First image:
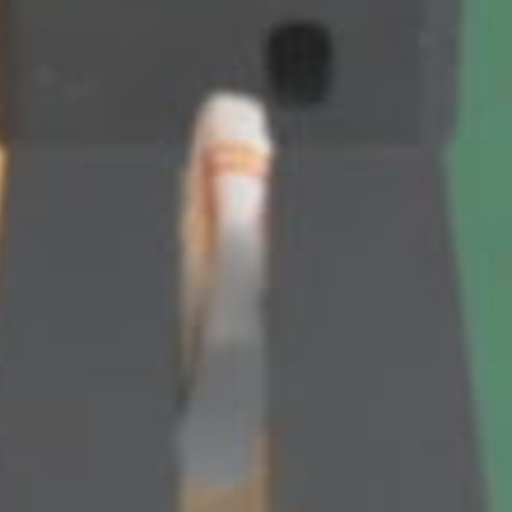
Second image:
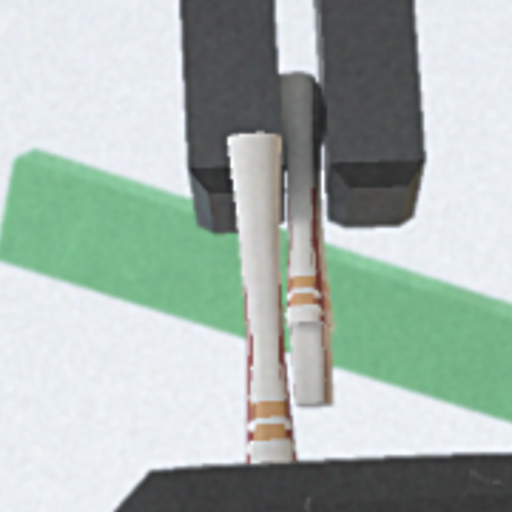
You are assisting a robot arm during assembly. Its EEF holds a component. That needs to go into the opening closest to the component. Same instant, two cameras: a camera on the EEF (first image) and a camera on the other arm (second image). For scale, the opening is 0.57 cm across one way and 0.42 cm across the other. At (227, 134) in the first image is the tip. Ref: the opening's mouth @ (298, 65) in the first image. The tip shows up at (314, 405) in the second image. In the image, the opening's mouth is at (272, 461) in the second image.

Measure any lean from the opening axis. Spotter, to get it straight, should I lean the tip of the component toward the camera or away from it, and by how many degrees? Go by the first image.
Away from the camera, 3°
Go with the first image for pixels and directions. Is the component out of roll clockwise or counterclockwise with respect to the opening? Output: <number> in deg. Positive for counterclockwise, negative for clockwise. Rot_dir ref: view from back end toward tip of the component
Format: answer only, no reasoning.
-12
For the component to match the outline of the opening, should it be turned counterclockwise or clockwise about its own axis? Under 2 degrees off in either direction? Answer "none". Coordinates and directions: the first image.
counterclockwise
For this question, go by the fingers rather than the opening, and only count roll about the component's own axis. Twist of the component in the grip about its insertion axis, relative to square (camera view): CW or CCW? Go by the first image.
CW
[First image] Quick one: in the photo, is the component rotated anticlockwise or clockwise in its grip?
It's rotated clockwise in its grip.
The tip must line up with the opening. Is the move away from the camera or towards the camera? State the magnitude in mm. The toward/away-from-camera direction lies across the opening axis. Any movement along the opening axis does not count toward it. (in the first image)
towards, 2.2 mm
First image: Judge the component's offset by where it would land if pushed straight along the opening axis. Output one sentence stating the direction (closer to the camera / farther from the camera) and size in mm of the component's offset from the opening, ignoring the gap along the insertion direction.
The component is 2.2 mm farther from the camera.
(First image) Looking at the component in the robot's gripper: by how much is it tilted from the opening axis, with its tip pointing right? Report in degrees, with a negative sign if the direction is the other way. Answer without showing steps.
0
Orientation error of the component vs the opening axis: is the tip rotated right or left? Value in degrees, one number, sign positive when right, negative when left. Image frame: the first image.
0
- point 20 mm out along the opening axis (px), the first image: (309, 198)
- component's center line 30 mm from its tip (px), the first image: (224, 406)
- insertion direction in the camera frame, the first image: [0.00, -0.44, 0.90]
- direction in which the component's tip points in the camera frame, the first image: [0.00, -0.49, 0.87]
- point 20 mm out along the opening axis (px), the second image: (261, 250)
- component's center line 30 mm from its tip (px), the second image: (300, 95)
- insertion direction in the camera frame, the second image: [0.05, 0.99, 0.11]
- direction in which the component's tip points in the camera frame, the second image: [0.04, 1.00, 0.05]
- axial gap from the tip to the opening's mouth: 5.2 mm
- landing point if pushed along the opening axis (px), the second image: (316, 459)
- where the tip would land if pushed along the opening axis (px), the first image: (227, 102)
